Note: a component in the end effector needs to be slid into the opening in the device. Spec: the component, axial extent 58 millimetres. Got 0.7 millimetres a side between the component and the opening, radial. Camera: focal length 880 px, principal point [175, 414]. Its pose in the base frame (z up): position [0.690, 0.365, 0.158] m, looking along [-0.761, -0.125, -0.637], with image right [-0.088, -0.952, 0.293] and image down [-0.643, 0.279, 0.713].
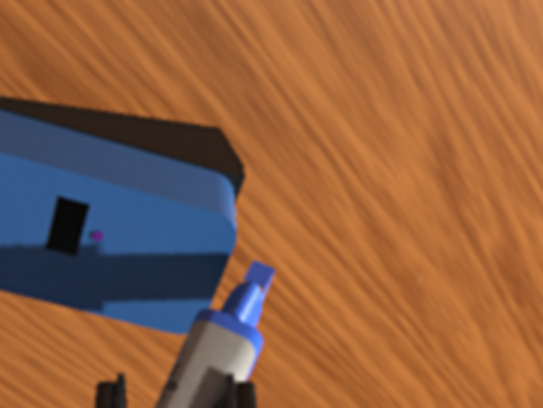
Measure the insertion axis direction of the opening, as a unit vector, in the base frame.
[-0.12, -0.29, -0.95]
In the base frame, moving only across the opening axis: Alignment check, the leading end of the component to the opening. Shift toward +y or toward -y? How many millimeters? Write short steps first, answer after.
Move to the right ≈ -36.0 mm, along [-0.13, -0.94, 0.31]
Move further from the camera ≈ -8.9 mm, along [-0.98, 0.16, 0.08]
y: -36.0 × -0.94 + -8.9 × 0.16 = 32.4 mm
Final answer: +y, 32.4 mm
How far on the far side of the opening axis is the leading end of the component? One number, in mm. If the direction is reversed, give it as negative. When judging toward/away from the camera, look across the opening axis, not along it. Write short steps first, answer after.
Tip at [257, 283], opening at [66, 227]
Gap along the axis ≈ 2.5 mm
Pushed straight in, it lands at [256, 276]
Its miss has a component of 40.9 px further from the camera
Scale that way ≈ 4.57 px/mm
Offset = 40.9 / 4.57 = 8.9 mm
Final answer: 8.9
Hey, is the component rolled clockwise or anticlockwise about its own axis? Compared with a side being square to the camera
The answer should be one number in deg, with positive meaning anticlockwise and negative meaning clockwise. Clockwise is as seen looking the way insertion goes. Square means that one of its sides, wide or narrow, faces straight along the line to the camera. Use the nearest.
6
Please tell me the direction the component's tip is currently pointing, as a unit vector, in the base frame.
[-0.13, -0.61, -0.78]
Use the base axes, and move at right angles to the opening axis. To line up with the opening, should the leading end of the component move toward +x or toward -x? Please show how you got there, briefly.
Move to the right ≈ -36.0 mm, along [-0.13, -0.94, 0.31]
Move further from the camera ≈ -8.9 mm, along [-0.98, 0.16, 0.08]
x: -36.0 × -0.13 + -8.9 × -0.98 = 13.4 mm
Final answer: +x
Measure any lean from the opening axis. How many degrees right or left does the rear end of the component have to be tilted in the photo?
21° right.
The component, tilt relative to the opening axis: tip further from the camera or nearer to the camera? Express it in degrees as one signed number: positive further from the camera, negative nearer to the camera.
-2
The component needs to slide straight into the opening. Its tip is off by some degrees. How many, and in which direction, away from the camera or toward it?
2 degrees, toward the camera.
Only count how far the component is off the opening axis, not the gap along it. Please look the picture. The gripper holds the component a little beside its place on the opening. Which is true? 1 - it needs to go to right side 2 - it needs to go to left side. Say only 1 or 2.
2
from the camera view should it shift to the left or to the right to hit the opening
to the left
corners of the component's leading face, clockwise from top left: [254, 259], [275, 268], [260, 306], [240, 297]
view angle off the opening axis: 32 deg
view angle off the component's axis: 38 deg
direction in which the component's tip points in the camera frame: [0.37, -0.64, 0.67]
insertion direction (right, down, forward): [0.01, -0.68, 0.73]
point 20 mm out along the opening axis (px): [54, 289]
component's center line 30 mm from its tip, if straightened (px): [268, 387]
